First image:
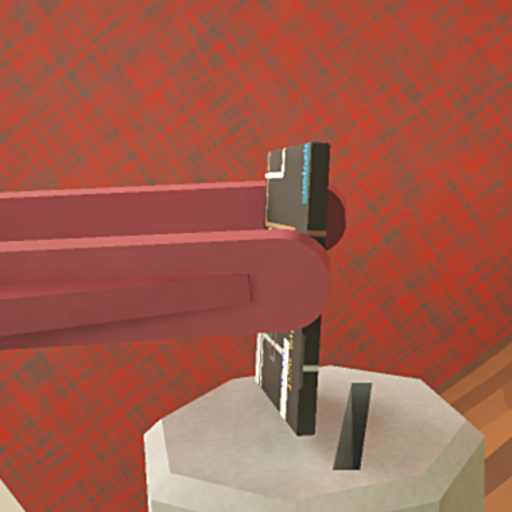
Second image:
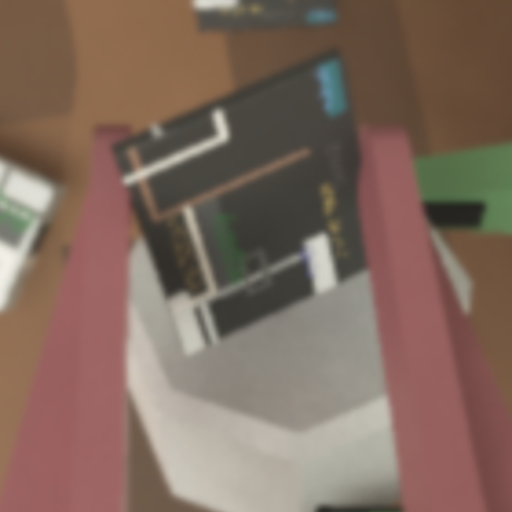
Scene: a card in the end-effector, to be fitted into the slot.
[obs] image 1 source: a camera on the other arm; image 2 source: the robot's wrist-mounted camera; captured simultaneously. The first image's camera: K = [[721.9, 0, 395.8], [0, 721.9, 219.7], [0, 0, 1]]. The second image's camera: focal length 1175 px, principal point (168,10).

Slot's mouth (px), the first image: (355,420)
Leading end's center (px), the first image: (281,405)
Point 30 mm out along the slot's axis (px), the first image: (351,176)
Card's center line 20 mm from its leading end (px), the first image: (290,245)
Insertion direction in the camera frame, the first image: [0.01, 0.99, 0.15]
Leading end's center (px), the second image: (280,303)
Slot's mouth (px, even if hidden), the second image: (286,242)
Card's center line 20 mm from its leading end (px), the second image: (249,184)
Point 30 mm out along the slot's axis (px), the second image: (280,65)
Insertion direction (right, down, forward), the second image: [0.09, 0.73, 0.67]
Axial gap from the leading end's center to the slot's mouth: 1 mm
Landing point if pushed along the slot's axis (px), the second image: (281,310)
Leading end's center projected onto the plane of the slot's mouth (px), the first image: (282,416)

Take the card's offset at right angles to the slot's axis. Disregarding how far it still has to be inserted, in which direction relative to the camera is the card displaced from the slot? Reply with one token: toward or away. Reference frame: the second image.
toward

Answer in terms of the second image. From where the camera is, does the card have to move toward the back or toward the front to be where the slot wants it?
back

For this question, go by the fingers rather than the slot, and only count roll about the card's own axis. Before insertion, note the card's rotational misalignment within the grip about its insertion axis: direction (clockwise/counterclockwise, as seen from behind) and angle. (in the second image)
Counterclockwise, 20.5°

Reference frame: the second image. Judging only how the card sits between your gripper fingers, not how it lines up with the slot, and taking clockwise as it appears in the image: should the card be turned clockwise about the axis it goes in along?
Yes

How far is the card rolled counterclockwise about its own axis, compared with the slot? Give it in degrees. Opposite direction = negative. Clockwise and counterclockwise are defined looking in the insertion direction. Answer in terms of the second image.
22.4

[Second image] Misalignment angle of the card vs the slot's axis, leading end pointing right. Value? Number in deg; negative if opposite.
7.5

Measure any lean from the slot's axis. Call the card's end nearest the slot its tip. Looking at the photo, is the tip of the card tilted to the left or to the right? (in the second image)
To the right.

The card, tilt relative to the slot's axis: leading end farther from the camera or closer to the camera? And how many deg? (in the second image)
3.3° closer

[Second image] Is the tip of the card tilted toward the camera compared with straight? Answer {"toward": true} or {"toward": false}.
{"toward": true}
